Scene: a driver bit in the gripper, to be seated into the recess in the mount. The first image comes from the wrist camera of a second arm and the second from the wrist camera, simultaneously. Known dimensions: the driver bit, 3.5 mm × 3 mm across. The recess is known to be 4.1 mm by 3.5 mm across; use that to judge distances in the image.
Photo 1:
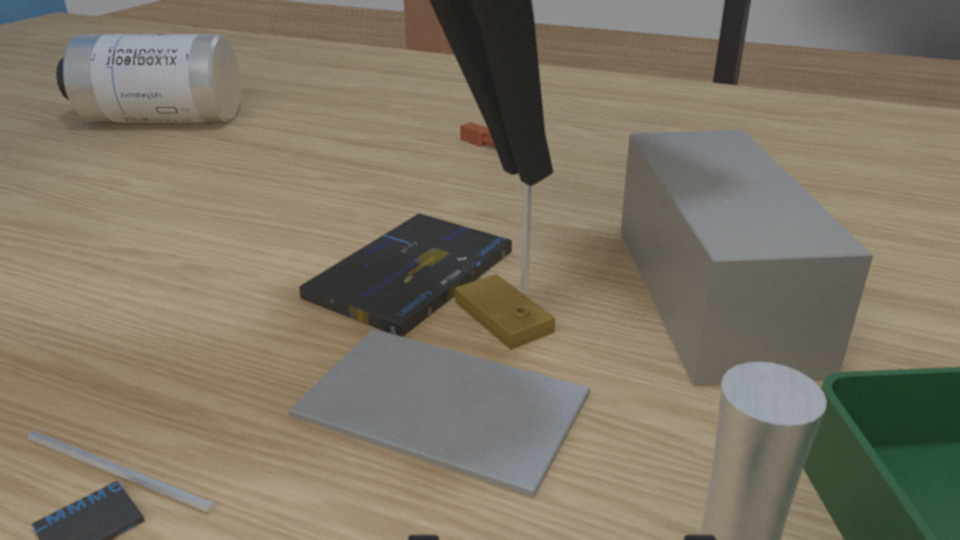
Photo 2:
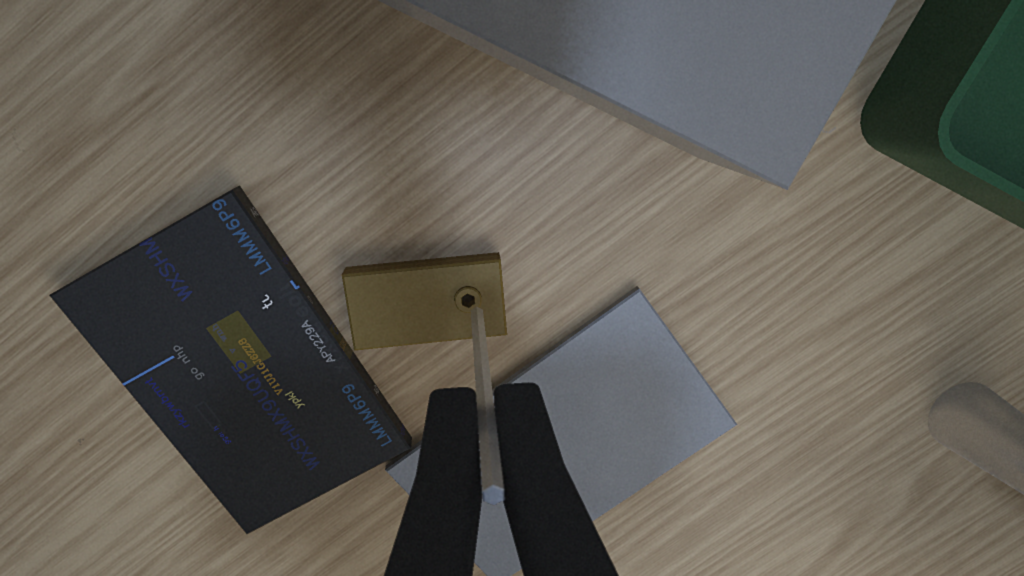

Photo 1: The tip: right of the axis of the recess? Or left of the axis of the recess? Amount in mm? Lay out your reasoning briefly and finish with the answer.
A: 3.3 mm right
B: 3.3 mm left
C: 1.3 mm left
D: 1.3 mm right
Tip at [524, 289], recess at [521, 310]
Gap along the axis ≈ 10.6 mm
Pushed straight in, it lands at [524, 312]
Its miss has a component of 3.3 px right
Scale that way ≈ 2.48 px/mm
Offset = 3.3 / 2.48 = 1.3 mm
Answer: D
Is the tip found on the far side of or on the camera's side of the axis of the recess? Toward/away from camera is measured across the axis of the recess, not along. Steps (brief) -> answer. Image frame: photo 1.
Photo 1: tip at [524, 289], recess at [521, 310]
Photo 2: tip at [476, 312], recess at [468, 300]
Let g be the gap along the axis, d the offset away from photo 1's camera, and s the offset to the right in photo 1
s ≈ 1.3 mm
In photo 1 it looks 8.0 mm out along the axis: 0.84 g + 0.54 d = 8.0
In photo 2 it looks 2.1 mm across the axis (right is positive): -0.84 d + 0.54 s = 2.1
Solving: g = 10.6 mm, d = -1.7 mm
Answer: Camera's side
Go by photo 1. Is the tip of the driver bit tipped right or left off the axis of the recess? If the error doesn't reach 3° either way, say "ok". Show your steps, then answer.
Tip at [524, 289]
30 mm back along its center line: [526, 221]
If it were straight, that would be at [526, 221]
The difference has a component of 0.3 px right
At about 2.67 px/mm, that's 0.3 / 2.67 = 0.1 mm
Its rear end leans asin(0.1 / 30) = 0° that way
Answer: ok
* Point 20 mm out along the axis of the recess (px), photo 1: [521, 267]
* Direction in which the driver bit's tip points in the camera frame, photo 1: [0.00, 0.86, 0.51]
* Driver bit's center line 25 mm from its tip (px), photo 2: [480, 351]
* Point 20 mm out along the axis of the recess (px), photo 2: [469, 327]
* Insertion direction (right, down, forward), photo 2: [-0.08, -0.30, 0.95]
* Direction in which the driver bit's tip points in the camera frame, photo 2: [-0.08, -0.30, 0.95]
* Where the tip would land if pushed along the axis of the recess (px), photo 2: [475, 299]
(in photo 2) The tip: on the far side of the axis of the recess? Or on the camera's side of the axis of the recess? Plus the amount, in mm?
0.2 mm to the camera's side
